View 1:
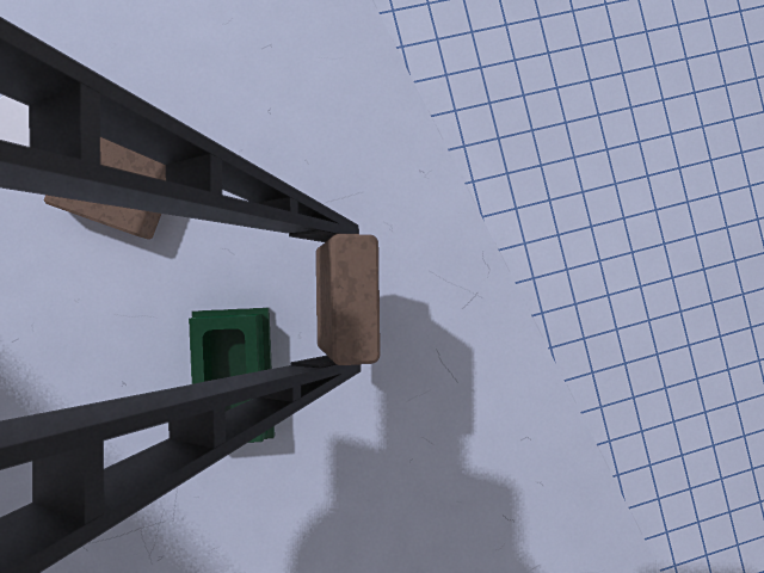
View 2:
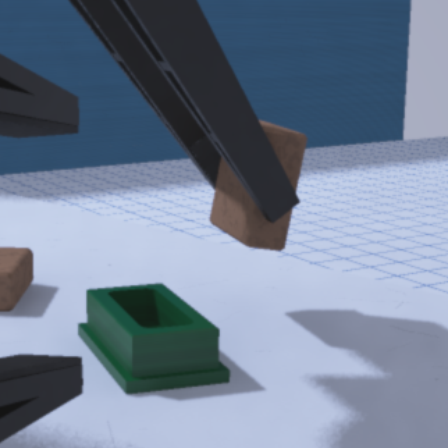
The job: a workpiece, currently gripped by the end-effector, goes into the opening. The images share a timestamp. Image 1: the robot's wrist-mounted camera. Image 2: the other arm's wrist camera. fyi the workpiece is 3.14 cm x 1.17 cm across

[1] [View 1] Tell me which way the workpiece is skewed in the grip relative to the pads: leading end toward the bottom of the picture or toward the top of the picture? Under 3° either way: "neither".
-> neither
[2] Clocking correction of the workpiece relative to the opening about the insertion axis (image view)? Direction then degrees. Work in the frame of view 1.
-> CCW 2 deg
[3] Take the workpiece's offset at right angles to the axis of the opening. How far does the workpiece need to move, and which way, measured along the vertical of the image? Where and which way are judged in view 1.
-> 26.5 mm toward the bottom
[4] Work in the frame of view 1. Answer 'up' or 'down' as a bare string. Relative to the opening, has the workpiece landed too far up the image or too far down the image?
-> up
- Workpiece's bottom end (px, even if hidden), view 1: [335, 297]
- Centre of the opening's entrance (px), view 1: [225, 380]
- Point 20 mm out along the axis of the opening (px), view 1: [207, 394]
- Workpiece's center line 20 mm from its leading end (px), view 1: [347, 298]
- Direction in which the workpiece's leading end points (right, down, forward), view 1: [-0.26, 0.00, 0.96]
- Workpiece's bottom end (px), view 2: [244, 236]
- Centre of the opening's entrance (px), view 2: [148, 307]
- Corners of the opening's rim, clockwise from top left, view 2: [105, 291], [153, 287], [197, 324], [143, 329]
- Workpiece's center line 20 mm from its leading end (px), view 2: [258, 166]
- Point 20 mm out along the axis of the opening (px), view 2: [149, 228]
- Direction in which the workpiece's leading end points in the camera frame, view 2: [-0.17, 0.97, 0.18]
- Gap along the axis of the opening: 9.8 mm
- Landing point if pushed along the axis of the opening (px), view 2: [244, 271]
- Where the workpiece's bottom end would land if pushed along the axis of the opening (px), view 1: [335, 297]
